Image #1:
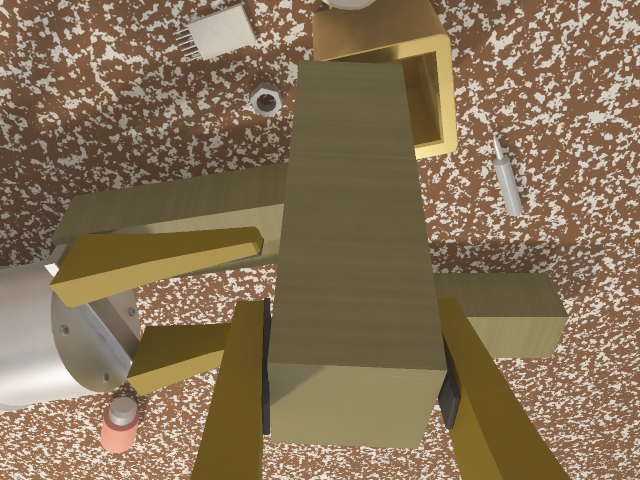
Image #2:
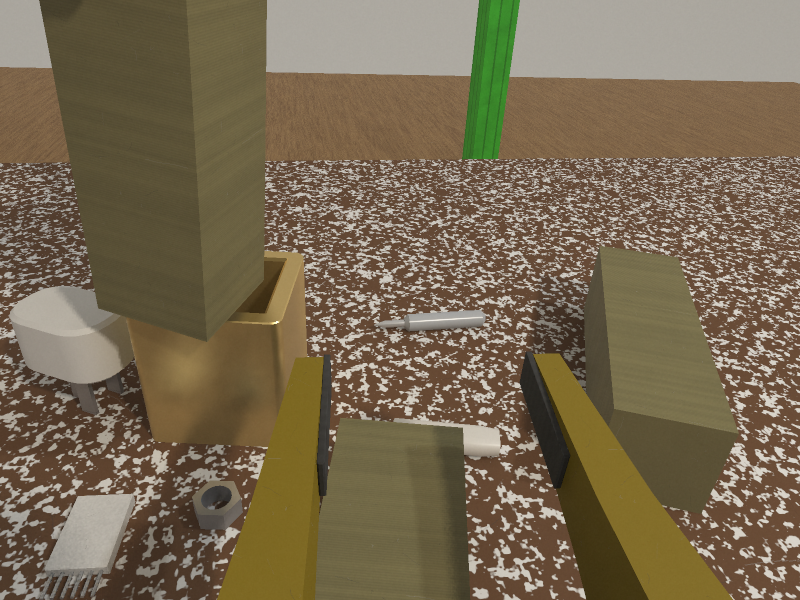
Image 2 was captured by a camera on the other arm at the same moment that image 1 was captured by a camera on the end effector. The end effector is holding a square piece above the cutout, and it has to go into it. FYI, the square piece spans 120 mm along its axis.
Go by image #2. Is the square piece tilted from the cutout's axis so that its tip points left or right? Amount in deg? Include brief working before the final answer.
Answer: Tip at [186, 293]
50 mm back along its center line: [173, 140]
If it were straight, that would be at [161, 134]
The difference has a component of 12.1 px right
At about 3.98 px/mm, that's 12.1 / 3.98 = 3.0 mm
Its back end leans asin(3.0 / 50) = 3° that way, so its tip points left
Answer: Left, 3°
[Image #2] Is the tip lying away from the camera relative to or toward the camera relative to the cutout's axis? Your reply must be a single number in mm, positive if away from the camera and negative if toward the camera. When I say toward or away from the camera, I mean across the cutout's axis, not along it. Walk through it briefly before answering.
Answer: Image #2: tip at [186, 293], cutout at [222, 280]
Image #1: tip at [347, 106], cutout at [389, 109]
Let g be the gap along the axis, d the offset away from image #2's camera, and s the offset to the right in image #2
s ≈ -11.6 mm
In image #2 it looks -2.7 mm out along the axis: 0.87 g + 0.48 d + 0.02 s = -2.7
In image #1 it looks -14.6 mm across the axis (right is positive): 0.96 d + 0.26 s = -14.6
Solving: g = 3.8 mm, d = -12.1 mm
Answer: -12.1
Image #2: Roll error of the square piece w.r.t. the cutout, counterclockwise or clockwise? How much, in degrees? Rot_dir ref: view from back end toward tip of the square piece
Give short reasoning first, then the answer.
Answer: Across its tip, its midline runs from [136, 278] to [237, 308]
Matched to the cutout, that would run from [128, 286] to [243, 300]
So it's rolled about 15° clockwise
Answer: Clockwise, 15°
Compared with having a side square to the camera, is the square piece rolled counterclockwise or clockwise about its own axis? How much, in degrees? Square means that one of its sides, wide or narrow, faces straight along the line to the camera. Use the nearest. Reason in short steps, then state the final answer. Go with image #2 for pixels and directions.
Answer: Across its tip, its midline runs from [136, 278] to [237, 308]
Square to the camera, that would run from [124, 297] to [244, 289]
So it's rolled about 35° clockwise
Answer: Clockwise, 35°
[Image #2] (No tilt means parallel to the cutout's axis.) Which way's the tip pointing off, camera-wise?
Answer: Away from the camera.
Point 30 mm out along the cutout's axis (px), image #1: [400, 151]
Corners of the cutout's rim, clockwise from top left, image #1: [333, 75], [433, 53], [441, 141], [351, 159]
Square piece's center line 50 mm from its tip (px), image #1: [348, 197]
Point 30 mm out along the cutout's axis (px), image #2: [212, 197]
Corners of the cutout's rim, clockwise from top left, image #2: [186, 254], [284, 259], [263, 311], [149, 305]
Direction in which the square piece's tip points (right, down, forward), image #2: [-0.14, 0.81, 0.57]
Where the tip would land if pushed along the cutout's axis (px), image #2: [187, 303]
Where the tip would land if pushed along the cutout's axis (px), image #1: [346, 102]
